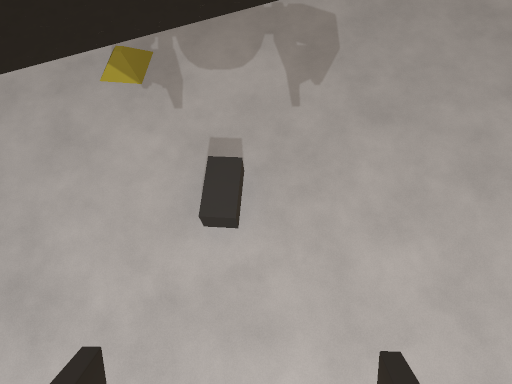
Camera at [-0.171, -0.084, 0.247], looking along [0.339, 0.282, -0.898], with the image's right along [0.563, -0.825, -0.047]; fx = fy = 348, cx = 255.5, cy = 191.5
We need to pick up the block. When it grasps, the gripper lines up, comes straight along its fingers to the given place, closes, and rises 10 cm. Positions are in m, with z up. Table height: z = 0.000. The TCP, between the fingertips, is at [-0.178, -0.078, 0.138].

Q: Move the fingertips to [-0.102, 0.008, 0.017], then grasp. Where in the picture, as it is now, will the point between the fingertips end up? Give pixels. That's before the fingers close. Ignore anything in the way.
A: [219, 196]

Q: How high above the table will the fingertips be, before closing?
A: 0.017 m

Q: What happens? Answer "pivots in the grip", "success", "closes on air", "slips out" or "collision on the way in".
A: success
